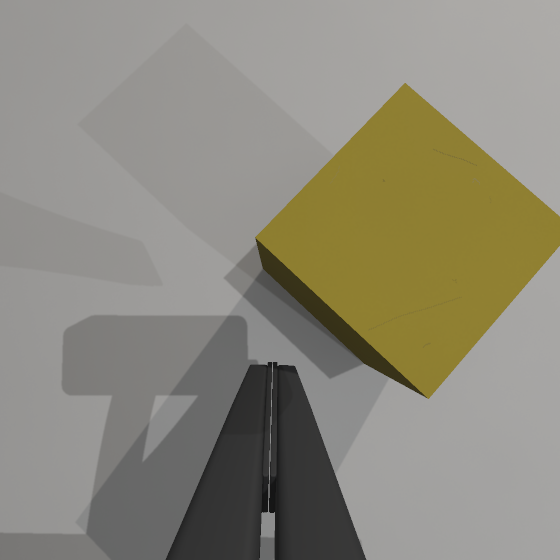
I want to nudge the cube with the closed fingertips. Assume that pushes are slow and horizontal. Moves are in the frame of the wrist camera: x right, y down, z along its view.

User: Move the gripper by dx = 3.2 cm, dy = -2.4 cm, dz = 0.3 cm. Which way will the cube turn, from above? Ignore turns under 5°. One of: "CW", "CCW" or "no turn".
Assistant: CCW
